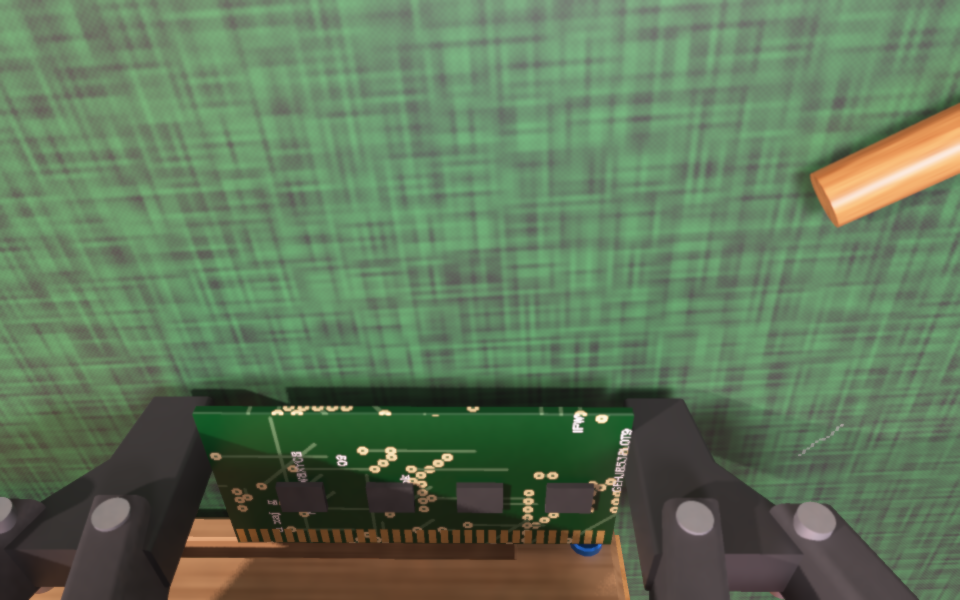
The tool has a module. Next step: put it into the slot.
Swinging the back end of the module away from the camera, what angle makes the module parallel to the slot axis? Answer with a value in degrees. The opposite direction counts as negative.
0
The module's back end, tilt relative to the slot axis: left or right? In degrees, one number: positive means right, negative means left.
0
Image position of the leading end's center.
(424, 539)
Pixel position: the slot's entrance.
(326, 548)
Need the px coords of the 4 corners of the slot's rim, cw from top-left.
(142, 538), (514, 541), (514, 557), (135, 554)
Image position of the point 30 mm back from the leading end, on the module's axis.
(413, 416)
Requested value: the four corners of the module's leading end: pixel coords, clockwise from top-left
(247, 534), (603, 536), (604, 544), (244, 543)
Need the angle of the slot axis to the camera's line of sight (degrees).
36°
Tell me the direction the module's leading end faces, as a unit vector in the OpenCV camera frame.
[0.01, 0.80, 0.60]
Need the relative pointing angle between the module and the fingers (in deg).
94°
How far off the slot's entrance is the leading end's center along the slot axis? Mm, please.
2 mm
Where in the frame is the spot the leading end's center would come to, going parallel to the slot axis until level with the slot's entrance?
(425, 546)
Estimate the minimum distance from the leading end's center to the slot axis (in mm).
17 mm
